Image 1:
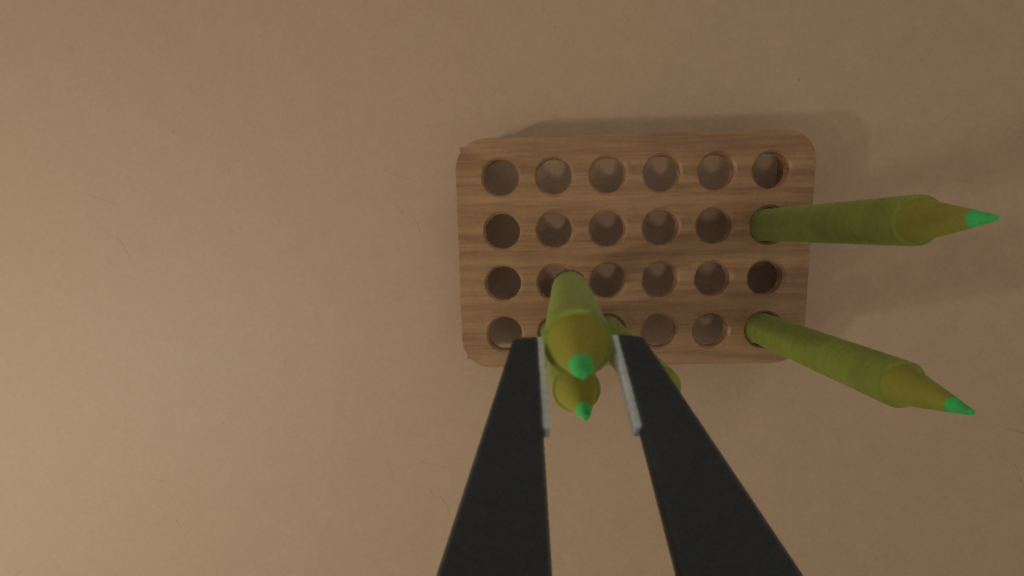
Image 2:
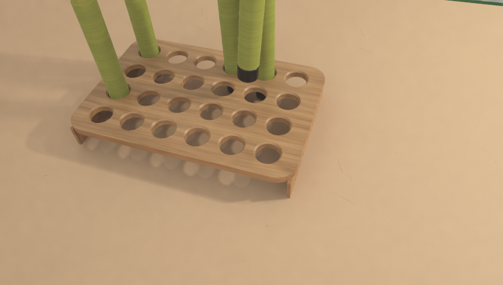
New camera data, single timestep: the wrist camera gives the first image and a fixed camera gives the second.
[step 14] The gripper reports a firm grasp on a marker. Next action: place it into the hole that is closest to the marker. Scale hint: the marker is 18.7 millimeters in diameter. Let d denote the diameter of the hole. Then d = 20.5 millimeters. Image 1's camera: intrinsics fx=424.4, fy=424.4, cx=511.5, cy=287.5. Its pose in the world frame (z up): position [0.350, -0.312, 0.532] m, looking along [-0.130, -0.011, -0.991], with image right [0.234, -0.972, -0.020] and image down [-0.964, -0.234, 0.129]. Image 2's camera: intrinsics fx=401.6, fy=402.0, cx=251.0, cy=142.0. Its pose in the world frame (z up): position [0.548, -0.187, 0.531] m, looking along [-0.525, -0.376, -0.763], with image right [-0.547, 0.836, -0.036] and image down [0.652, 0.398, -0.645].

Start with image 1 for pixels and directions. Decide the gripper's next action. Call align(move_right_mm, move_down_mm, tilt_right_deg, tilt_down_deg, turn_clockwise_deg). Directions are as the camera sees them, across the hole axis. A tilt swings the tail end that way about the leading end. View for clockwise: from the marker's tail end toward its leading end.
align(-5.9, 0.3, 5, 0, 0)
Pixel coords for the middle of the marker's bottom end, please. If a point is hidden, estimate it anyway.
(569, 286)
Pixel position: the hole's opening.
(555, 282)
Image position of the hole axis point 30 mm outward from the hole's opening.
(560, 289)
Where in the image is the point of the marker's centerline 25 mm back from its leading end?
(570, 292)
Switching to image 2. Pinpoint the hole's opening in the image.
(254, 94)
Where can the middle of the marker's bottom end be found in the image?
(247, 76)
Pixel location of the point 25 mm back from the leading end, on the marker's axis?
(249, 53)
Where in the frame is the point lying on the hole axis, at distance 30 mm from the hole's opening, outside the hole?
(253, 68)
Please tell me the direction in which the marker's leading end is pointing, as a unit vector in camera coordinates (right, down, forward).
[-0.05, 0.62, 0.78]
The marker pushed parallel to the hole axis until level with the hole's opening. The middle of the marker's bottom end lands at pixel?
(248, 92)
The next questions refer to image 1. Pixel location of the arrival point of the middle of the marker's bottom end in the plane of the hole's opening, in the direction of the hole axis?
(565, 282)
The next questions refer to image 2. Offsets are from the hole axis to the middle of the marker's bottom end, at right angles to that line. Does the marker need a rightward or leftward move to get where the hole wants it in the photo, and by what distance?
Rightward, 6 mm
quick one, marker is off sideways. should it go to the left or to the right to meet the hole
to the right
